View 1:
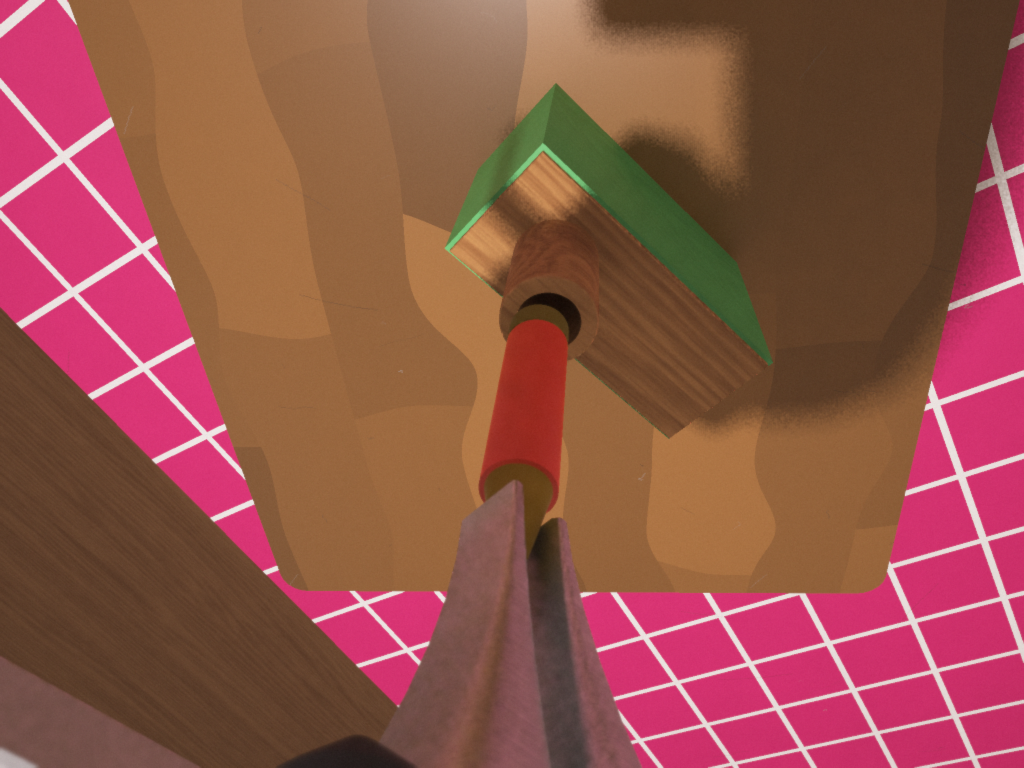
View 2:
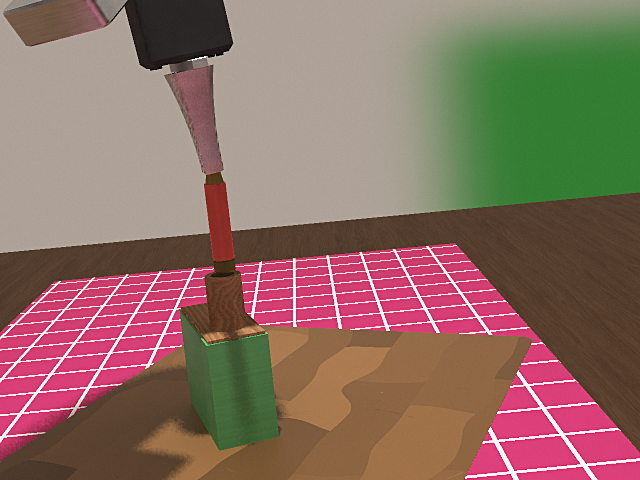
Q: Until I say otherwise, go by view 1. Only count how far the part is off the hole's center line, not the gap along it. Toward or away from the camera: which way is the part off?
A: Away from the camera
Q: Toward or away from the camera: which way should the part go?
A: Toward the camera
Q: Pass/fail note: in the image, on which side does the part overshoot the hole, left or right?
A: Left
